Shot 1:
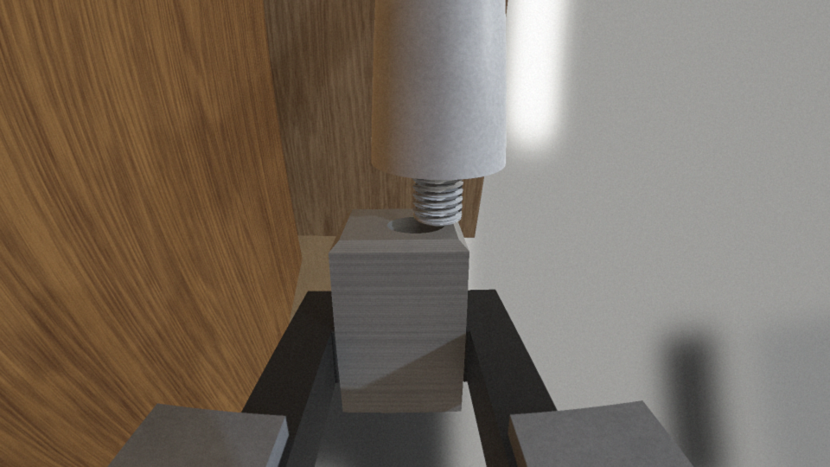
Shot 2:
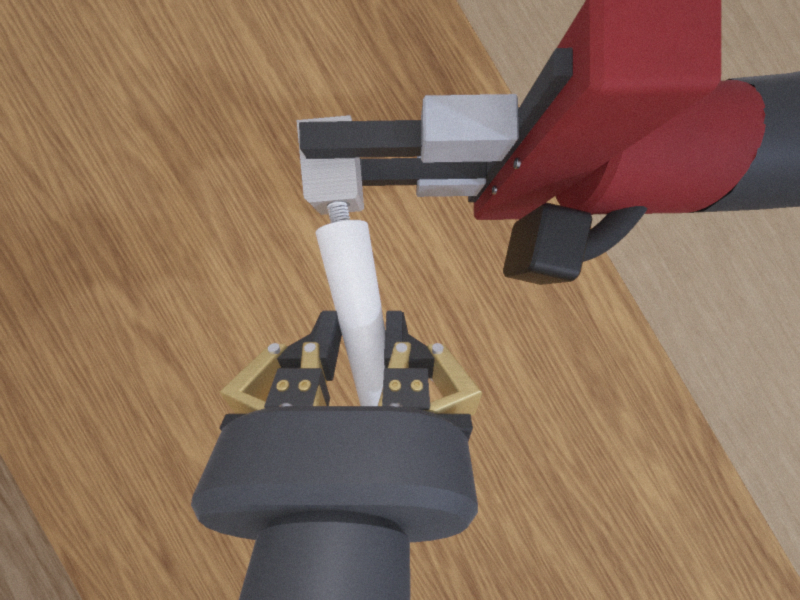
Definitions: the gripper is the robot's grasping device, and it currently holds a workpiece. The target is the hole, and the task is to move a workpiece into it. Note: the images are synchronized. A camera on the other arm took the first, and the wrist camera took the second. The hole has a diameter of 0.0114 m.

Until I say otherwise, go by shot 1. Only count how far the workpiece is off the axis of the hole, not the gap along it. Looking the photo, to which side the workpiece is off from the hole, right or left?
Right
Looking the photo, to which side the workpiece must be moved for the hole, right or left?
Left
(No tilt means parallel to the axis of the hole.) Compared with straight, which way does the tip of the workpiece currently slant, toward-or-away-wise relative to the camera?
Away from the camera
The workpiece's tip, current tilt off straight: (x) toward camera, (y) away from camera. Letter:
y
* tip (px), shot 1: (437, 217)
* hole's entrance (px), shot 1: (415, 224)
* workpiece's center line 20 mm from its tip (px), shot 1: (439, 117)
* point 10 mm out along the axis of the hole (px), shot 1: (415, 175)
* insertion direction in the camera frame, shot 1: [0.00, 0.95, 0.30]
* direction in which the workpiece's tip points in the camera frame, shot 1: [0.00, 0.91, 0.41]
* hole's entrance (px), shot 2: (338, 204)
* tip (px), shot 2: (337, 205)
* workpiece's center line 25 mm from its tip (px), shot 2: (347, 255)
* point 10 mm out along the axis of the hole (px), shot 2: (340, 224)
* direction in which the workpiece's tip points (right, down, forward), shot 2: [-0.21, -0.98, -0.01]
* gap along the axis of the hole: 0.002 m
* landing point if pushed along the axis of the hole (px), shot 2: (336, 202)
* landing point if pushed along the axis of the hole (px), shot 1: (437, 224)
